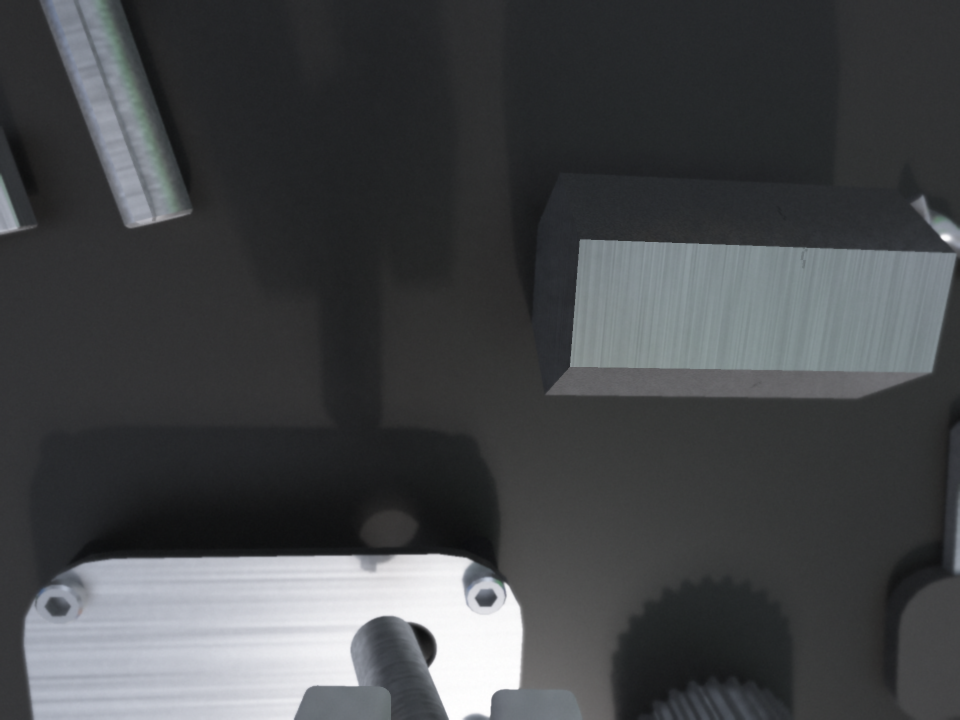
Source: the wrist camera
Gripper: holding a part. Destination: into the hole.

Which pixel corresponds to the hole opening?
(404, 650)
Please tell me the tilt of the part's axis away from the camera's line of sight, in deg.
37
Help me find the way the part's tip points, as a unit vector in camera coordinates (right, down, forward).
[-0.33, -0.23, 0.91]
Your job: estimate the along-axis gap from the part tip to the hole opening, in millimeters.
7.6
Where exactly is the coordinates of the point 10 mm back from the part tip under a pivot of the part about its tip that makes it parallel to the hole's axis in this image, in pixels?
(378, 700)
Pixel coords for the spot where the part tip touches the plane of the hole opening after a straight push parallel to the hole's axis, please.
(383, 606)
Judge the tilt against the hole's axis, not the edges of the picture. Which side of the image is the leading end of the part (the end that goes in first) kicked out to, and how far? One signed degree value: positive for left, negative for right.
13°
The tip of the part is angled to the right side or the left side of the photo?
It is angled to the left side.
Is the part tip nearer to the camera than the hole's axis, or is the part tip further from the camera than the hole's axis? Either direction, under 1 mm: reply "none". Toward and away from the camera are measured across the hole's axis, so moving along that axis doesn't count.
Nearer
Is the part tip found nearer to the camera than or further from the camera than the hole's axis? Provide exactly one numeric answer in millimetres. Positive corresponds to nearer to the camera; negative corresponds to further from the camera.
6.9
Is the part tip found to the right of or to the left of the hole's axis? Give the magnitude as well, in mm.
2.9 mm left
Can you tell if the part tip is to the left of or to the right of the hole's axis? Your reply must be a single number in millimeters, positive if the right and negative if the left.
-2.9
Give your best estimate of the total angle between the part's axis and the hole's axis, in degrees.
14
